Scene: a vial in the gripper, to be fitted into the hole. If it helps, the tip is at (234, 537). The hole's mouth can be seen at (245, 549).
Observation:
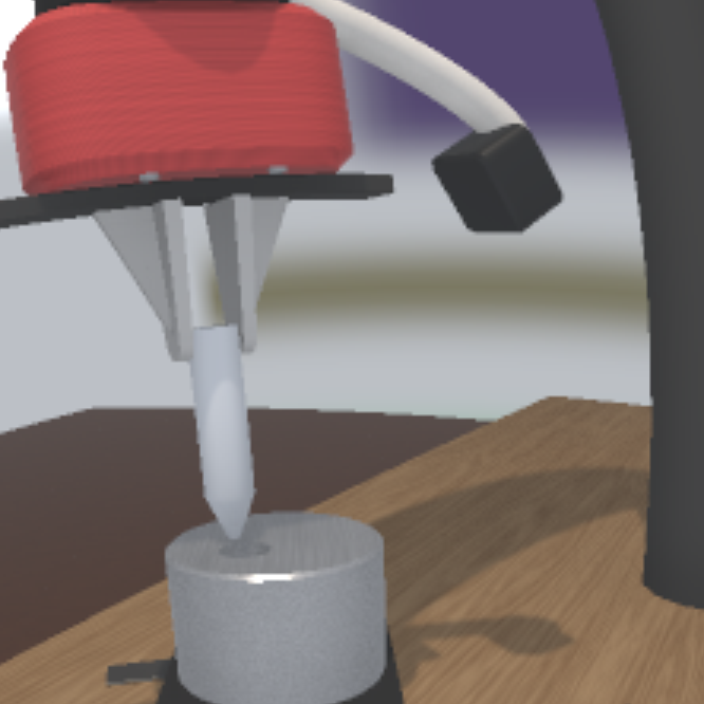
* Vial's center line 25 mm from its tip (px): (225, 453)
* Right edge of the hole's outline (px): (271, 547)
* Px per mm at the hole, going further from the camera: 1.1
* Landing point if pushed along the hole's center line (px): (234, 541)
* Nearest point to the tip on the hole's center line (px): (244, 544)
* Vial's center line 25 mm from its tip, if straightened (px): (226, 453)

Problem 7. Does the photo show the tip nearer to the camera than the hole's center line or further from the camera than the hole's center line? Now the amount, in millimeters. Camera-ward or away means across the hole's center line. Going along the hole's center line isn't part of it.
Unclear from this view: probably between 5.0 mm further and 18.0 mm further. A closer look or another angle would help.
